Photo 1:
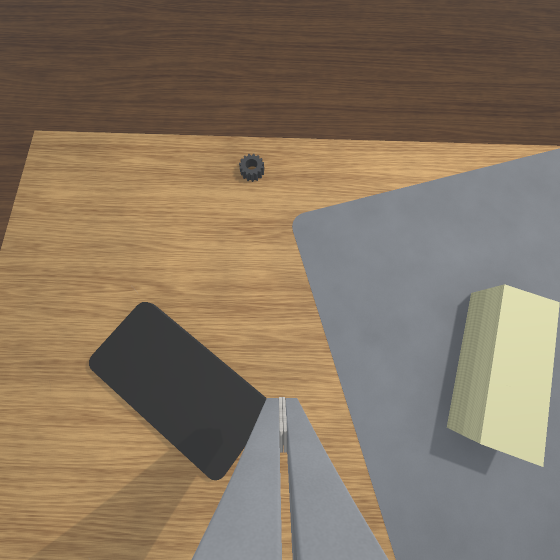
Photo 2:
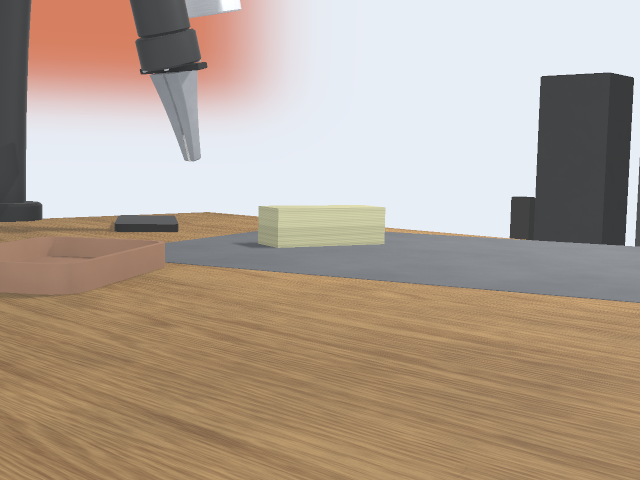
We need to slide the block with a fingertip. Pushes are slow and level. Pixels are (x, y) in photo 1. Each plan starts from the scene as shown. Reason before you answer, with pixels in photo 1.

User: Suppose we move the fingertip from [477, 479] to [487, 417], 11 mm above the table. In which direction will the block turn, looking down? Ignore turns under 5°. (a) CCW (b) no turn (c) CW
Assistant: Center of mass: [501, 366]
The line of the push goes through the center of mass.
That leaves almost no lever to turn it.
Answer: b

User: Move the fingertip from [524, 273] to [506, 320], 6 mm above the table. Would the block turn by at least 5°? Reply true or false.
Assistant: Center of mass: [501, 366]
The line of the push goes through the center of mass.
That leaves almost no lever to turn it.
Answer: false
